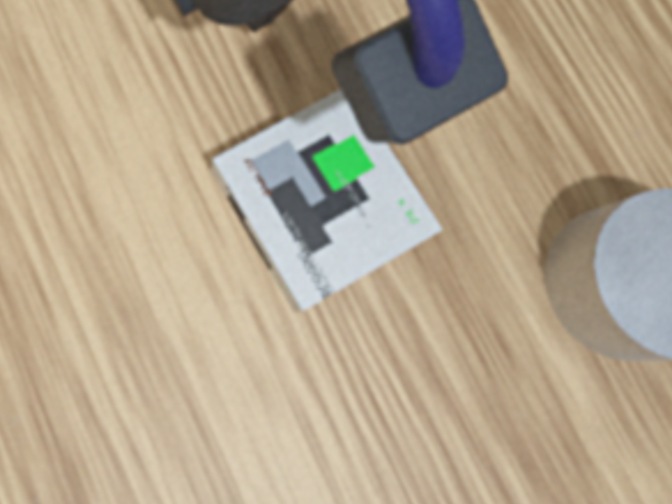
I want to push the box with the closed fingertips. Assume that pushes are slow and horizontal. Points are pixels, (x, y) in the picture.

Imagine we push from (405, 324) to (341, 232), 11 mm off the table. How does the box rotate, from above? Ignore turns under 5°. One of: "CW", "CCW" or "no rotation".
no rotation
